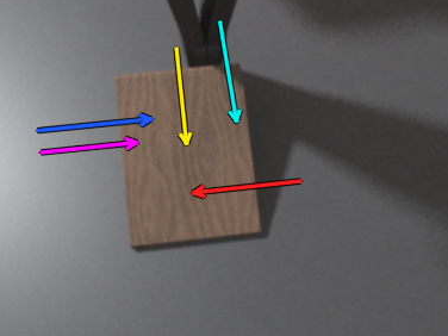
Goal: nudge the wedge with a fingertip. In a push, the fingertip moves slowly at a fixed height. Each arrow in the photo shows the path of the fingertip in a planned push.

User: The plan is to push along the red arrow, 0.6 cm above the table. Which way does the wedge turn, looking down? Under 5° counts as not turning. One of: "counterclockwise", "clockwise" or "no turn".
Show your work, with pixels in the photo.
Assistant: The push goes from (299, 181) to (193, 192).
In the photo, it goes mostly left.
The center of mass is at (185, 140).
The push's line passes below the center of mass.
Pushing left, below the center of mass, turns it clockwise.
Answer: clockwise
